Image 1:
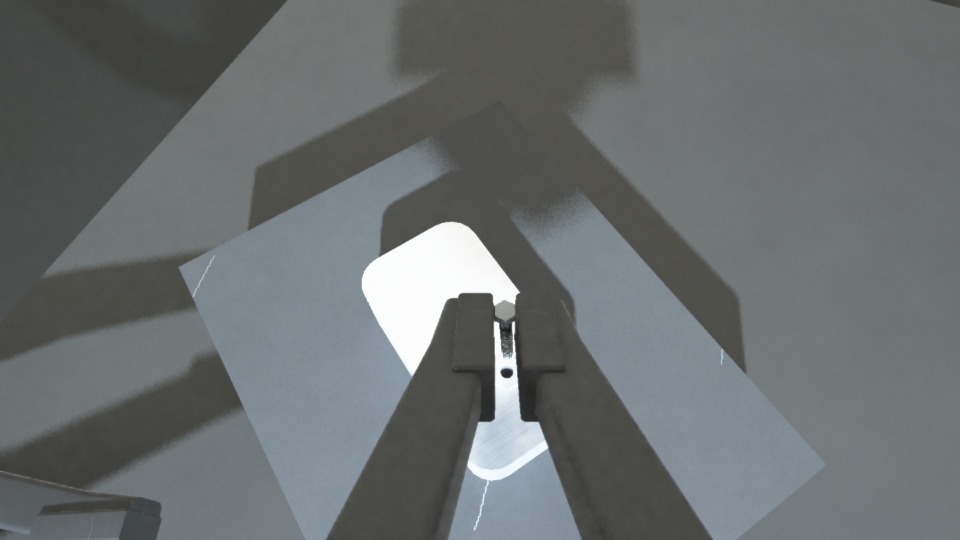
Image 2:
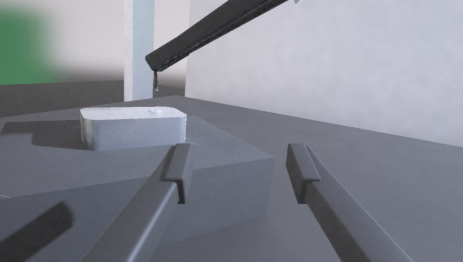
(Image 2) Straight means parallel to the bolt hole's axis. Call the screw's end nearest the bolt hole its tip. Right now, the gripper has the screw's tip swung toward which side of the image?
Right
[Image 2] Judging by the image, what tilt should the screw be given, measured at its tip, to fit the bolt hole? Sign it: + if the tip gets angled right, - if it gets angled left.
-2°
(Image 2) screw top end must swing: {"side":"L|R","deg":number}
{"side":"R","deg":2}
